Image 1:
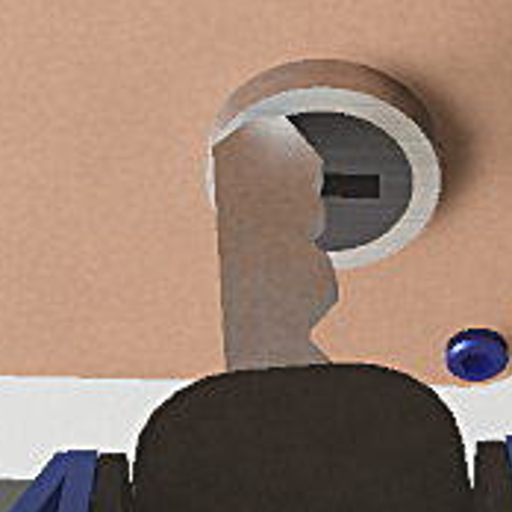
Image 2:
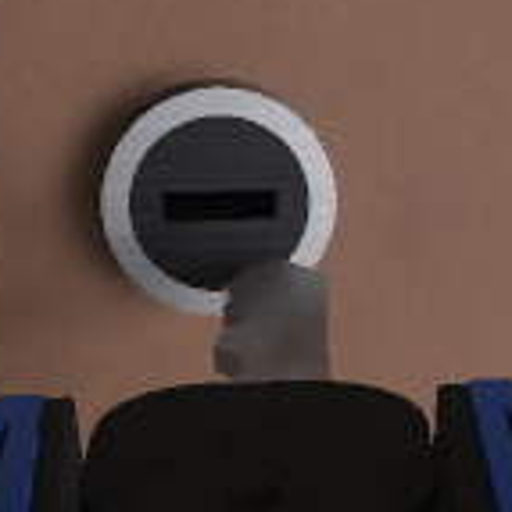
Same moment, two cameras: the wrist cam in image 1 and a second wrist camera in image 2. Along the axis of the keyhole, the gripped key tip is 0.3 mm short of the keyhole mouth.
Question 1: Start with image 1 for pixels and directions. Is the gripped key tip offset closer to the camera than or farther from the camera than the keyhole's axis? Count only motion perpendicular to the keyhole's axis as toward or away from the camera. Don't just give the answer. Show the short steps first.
Image 1: tip at (268, 127), keyhole at (322, 185)
Image 2: tip at (273, 273), keyhole at (219, 205)
Let g be the gap along the axis, d the offset away from image 1's camera, and s the offset to the right in image 1
s ≈ -4.7 mm
In image 1 it looks -4.2 mm out along the axis: 0.66 g + 0.75 d + 0.02 s = -4.2
In image 2 it looks 6.4 mm out along the axis: 0.29 g - 0.94 d - 0.18 s = 6.4
Solving: g = 0.4 mm, d = -5.8 mm
So: closer
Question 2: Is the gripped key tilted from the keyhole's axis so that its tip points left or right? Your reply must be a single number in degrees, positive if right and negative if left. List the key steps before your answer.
Tip at (268, 127)
30 mm back along its center line: (294, 420)
If it were straight, that would be at (247, 421)
The difference has a component of 47.2 px right
At about 14.77 px/mm, that's 47.2 / 14.77 = 3.2 mm
Its tail end leans asin(3.2 / 30) = 6° that way, so its tip points left
So: -6
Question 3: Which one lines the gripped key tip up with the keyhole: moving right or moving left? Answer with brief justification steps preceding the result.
Tip at (268, 127), keyhole at (322, 185)
Gap along the axis ≈ 0.3 mm
Pushed straight in, it lands at (268, 125)
Its miss has a component of 57.7 px left
Scale that way ≈ 12.35 px/mm
Offset = 57.7 / 12.35 = 4.7 mm
So: right
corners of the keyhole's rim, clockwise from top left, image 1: (265, 171), (380, 174), (379, 197), (266, 195)
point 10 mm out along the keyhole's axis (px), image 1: (319, 271)
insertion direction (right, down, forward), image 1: [0.03, -0.83, 0.56]
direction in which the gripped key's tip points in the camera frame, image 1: [-0.08, -0.82, 0.56]
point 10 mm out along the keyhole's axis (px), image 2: (226, 243)
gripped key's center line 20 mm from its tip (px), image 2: (266, 365)
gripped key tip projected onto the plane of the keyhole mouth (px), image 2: (273, 272)
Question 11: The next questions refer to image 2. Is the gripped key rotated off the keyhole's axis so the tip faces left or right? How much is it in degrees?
6° right
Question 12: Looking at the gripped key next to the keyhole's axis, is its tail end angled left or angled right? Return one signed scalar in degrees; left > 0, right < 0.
6
